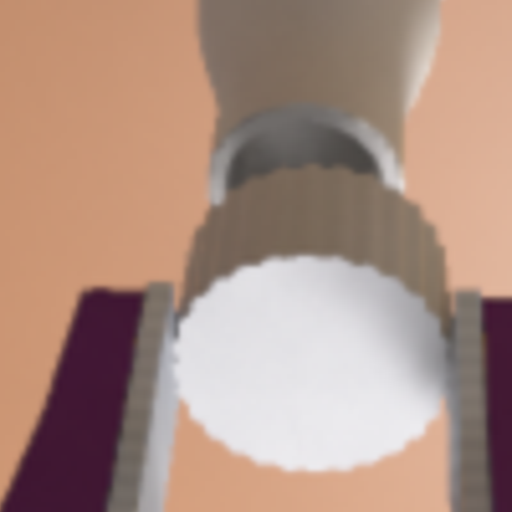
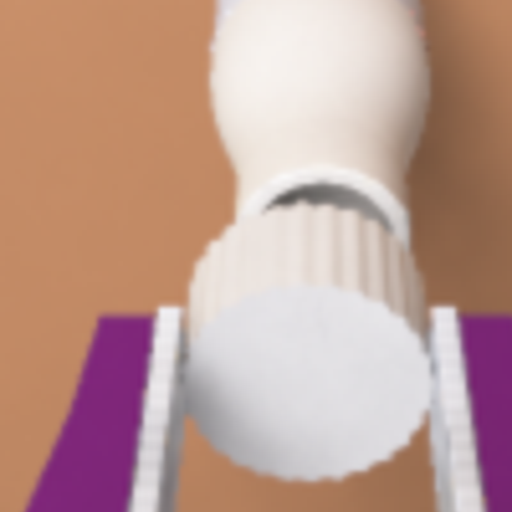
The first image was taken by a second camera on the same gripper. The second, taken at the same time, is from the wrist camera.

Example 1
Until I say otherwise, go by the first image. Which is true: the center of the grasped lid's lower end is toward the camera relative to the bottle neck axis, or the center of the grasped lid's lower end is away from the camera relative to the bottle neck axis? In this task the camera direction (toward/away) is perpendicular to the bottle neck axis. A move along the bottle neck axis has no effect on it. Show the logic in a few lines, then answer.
The first image: leading end at (317, 275), bottle neck at (304, 191)
The second image: leading end at (307, 302), bottle neck at (322, 244)
Let g be the gap along the axis, d the offset away from the first image's camera, and s the offset to the right in the first image
s ≈ 1.8 mm
In the first image it looks 8.1 mm out along the axis: 0.56 g + 0.83 d - 0.01 s = 8.1
In the second image it looks 6.3 mm out along the axis: 0.56 g - 0.83 d - 0.06 s = 6.3
Solving: g = 13.0 mm, d = 1.0 mm
=> away
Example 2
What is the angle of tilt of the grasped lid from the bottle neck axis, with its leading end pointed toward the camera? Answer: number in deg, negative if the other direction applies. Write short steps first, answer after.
Leading end at (317, 275)
10 mm back along its center line: (313, 339)
If it were straight, that would be at (313, 339)
The difference has a component of 0.4 px toward the camera
At about 8.33 px/mm, that's 0.4 / 8.33 = 0.0 mm
Its back end leans asin(0.0 / 10) = 0° that way
=> 0
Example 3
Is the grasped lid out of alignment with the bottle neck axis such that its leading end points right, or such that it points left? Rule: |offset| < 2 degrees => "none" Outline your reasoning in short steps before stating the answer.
Leading end at (317, 275)
10 mm back along its center line: (313, 339)
If it were straight, that would be at (313, 339)
The difference has a component of 0.2 px right
At about 10.69 px/mm, that's 0.2 / 10.69 = 0.0 mm
Its back end leans asin(0.0 / 10) = 0° that way
=> none
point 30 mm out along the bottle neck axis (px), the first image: (290, 378)
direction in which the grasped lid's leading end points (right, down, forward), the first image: [0.04, -0.66, 0.75]
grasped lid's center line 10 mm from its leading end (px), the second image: (307, 359)
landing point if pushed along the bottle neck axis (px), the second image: (307, 235)
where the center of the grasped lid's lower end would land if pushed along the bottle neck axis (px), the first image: (321, 201)
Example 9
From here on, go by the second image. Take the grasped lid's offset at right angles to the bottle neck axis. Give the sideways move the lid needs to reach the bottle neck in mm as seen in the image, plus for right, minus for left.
+1.8 mm
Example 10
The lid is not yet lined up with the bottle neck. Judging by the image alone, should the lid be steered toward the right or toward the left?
Toward the right
